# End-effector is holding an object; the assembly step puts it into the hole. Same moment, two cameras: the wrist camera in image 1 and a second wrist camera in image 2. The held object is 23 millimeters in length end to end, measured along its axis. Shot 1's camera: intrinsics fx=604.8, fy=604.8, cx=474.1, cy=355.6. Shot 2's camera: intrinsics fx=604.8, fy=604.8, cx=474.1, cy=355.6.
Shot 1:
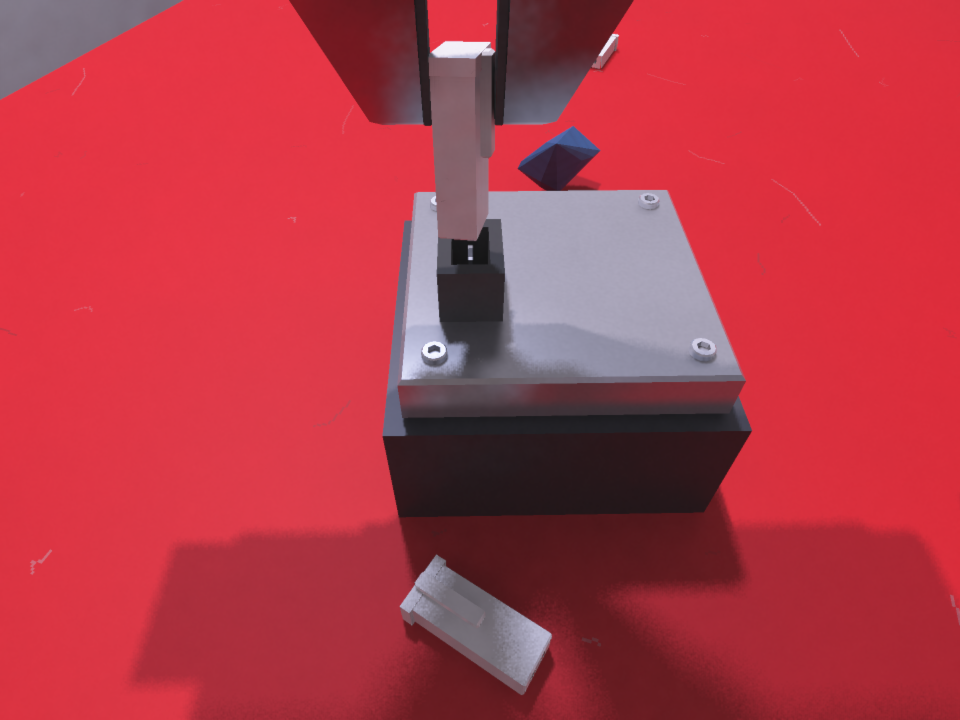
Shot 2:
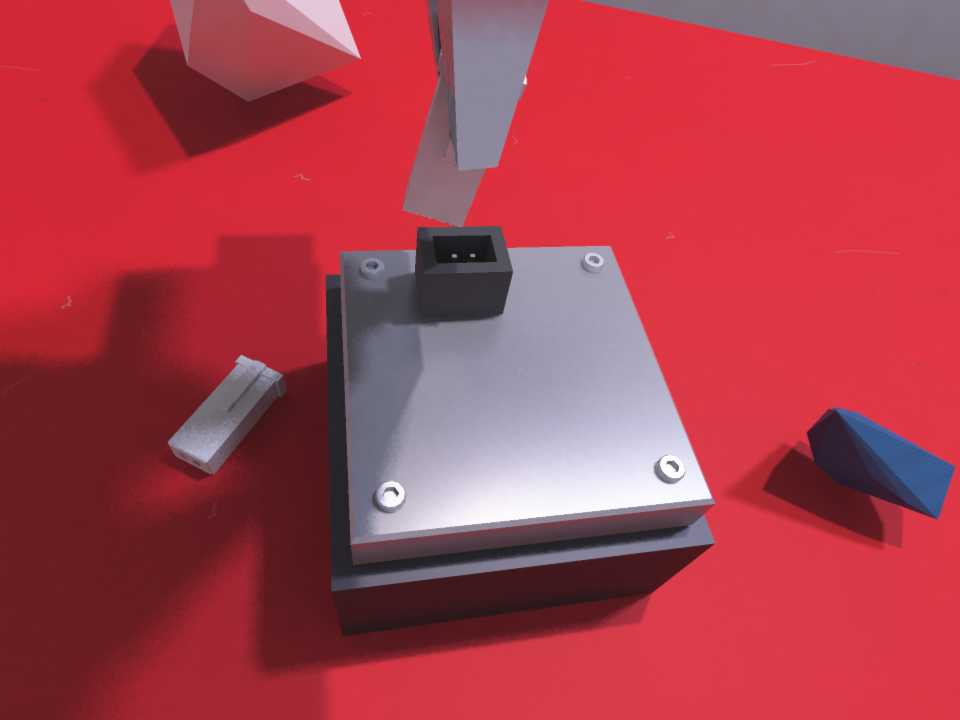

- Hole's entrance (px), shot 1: [470, 245]
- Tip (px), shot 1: [464, 227]
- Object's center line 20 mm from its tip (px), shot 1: [460, 78]
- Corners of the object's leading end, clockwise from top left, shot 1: [452, 213], [488, 215], [476, 241], [438, 239]
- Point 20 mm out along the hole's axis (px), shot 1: [469, 126]
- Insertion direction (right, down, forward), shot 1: [0.00, 0.67, 0.74]
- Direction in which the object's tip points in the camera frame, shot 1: [0.01, 0.80, 0.59]
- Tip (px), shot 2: [433, 208]
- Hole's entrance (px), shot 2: [464, 248]
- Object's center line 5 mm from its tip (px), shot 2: [443, 181]
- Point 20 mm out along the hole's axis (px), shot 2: [480, 138]
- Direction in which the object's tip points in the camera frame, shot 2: [-0.32, 0.60, 0.74]
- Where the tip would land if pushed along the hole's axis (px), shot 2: [430, 245]
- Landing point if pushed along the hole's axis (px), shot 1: [464, 266]
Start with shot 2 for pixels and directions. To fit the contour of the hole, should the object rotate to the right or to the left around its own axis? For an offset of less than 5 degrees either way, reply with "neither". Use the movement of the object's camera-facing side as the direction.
Right
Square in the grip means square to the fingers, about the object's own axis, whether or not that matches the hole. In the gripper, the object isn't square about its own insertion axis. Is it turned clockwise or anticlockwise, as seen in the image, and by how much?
clockwise, 12°
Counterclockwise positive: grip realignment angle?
+12°
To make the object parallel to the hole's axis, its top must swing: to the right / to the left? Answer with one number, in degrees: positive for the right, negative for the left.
-11
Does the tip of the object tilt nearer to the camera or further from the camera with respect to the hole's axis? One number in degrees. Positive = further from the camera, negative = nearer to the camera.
-3
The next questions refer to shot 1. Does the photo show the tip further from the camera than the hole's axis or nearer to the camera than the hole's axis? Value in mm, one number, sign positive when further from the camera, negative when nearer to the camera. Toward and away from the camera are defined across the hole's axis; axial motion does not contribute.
-5
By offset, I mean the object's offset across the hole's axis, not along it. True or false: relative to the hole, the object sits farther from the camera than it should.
False
